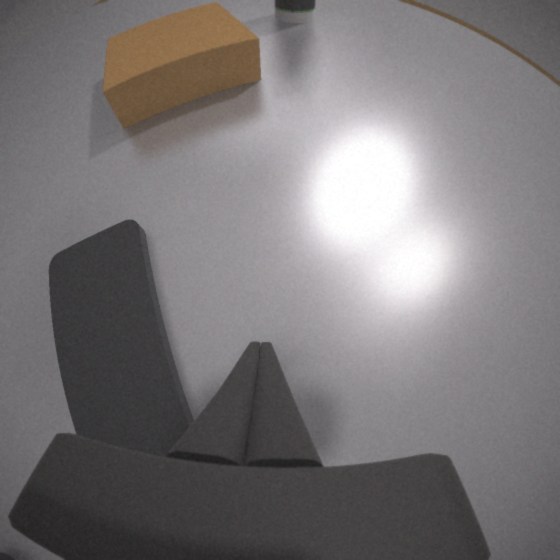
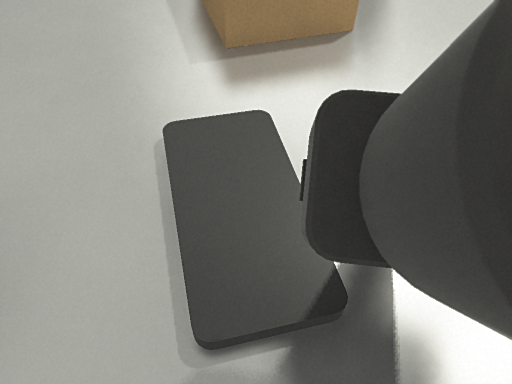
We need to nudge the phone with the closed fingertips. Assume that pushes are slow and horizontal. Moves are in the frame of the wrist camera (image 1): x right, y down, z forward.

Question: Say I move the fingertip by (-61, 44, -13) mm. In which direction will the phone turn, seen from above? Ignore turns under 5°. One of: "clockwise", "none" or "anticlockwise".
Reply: clockwise

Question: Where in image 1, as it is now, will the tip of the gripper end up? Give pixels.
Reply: (143, 427)

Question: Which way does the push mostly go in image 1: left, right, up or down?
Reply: left

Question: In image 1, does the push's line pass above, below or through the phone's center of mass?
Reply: Below it
